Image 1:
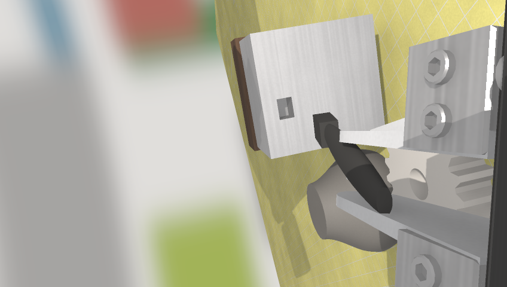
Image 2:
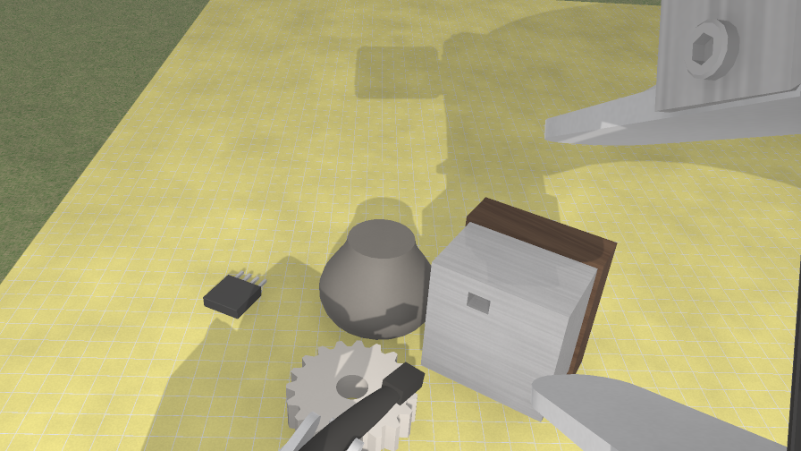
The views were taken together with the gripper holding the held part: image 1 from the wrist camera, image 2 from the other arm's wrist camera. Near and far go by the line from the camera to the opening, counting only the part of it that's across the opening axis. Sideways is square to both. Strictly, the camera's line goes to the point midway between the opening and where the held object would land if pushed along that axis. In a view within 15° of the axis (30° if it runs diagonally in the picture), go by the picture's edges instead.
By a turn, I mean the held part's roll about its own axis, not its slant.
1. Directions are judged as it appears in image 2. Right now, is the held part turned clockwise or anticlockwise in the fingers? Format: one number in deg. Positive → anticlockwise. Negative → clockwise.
11
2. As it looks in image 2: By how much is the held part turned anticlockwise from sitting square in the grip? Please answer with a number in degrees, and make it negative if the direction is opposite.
11
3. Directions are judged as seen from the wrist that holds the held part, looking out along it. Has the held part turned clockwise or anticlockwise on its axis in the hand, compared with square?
anticlockwise
